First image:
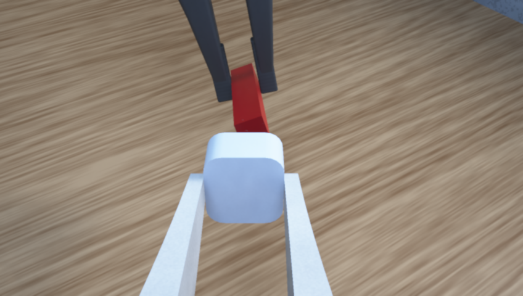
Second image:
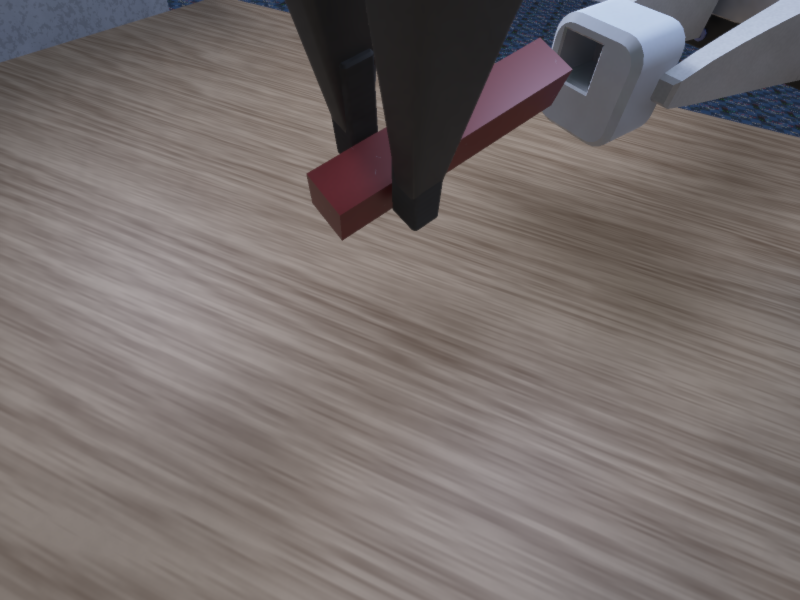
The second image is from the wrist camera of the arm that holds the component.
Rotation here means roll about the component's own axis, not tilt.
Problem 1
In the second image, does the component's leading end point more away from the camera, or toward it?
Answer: away

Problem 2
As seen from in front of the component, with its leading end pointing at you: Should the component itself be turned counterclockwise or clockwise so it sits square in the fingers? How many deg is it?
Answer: clockwise, 8°
